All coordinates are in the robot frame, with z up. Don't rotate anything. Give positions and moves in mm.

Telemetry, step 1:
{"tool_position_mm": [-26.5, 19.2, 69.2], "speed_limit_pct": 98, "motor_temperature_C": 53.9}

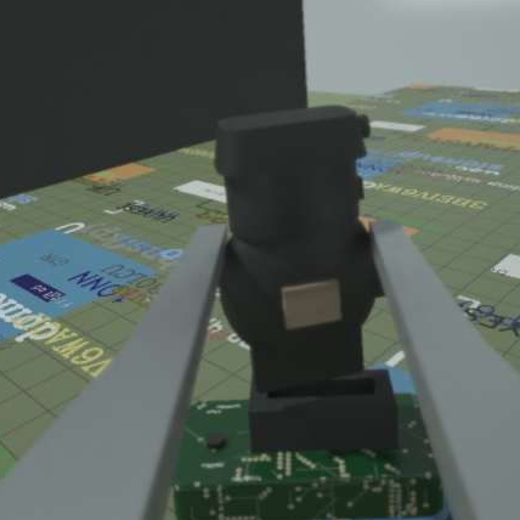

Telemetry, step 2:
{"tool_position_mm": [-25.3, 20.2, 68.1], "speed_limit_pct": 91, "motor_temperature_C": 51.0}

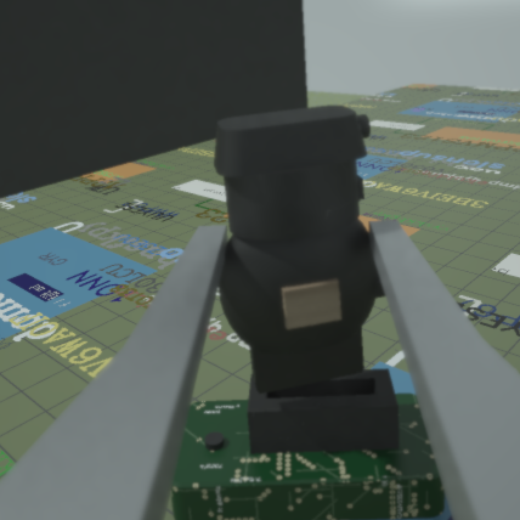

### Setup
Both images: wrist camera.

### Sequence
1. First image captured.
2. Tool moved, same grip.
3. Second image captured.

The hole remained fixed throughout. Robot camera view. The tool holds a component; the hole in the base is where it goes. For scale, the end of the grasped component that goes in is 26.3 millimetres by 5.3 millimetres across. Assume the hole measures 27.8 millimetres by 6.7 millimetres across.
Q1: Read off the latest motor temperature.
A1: 51.0 C

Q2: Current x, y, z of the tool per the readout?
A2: [-25.3, 20.2, 68.1]

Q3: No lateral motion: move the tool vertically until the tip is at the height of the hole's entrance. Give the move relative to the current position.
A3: [0.0, 0.0, -7.1]

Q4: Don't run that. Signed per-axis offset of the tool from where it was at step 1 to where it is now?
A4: [1.2, 1.0, -1.1]
